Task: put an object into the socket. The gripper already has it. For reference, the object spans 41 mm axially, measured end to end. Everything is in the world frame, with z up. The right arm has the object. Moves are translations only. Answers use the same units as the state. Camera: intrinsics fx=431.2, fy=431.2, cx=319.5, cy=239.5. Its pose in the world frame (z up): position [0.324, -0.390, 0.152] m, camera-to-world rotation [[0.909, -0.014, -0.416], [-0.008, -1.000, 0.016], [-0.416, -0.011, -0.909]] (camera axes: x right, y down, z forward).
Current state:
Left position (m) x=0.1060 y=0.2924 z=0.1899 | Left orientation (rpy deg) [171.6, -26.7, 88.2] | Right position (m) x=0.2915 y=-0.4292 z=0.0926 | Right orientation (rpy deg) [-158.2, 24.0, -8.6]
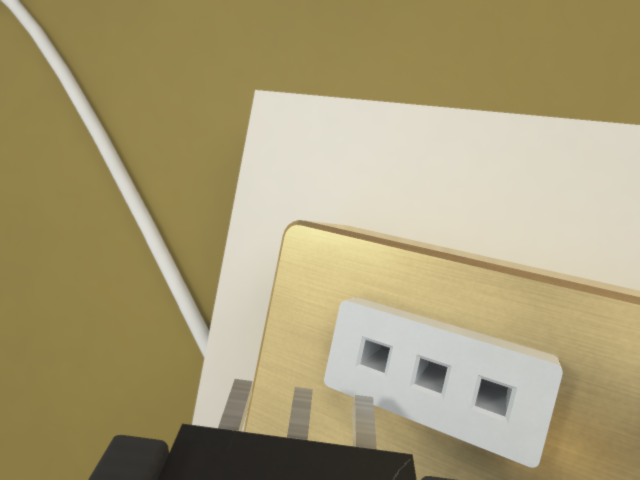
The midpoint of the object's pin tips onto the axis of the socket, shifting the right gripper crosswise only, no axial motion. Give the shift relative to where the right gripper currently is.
x=0.0230 y=0.0033 z=0.0000
